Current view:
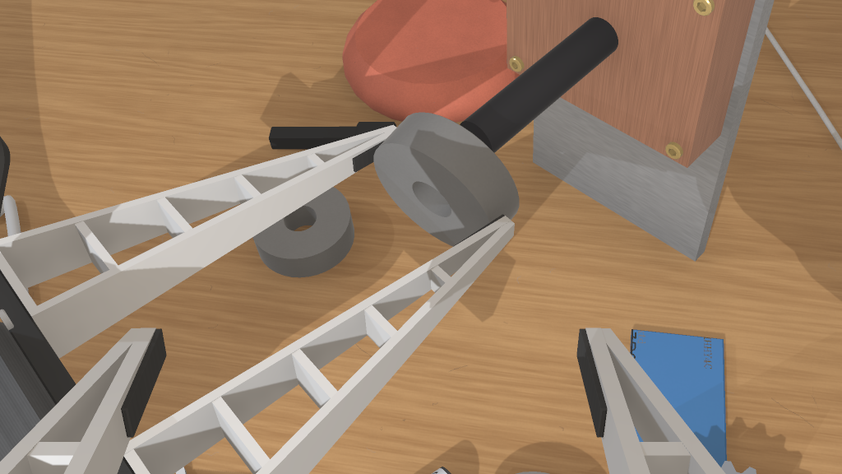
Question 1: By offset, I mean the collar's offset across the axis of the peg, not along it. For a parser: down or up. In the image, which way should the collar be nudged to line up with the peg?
up
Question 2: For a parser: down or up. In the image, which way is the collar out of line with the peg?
down
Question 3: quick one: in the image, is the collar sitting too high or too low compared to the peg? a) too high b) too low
b
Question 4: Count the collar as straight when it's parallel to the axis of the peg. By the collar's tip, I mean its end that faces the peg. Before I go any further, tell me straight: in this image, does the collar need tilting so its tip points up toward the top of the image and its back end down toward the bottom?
No
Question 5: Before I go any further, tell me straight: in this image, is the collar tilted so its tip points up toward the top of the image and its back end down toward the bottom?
Yes
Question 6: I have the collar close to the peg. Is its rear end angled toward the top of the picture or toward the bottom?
Bottom
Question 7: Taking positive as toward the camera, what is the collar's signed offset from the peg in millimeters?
+1 mm
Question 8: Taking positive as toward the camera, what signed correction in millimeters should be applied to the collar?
-1 mm
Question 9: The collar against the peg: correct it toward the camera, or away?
away
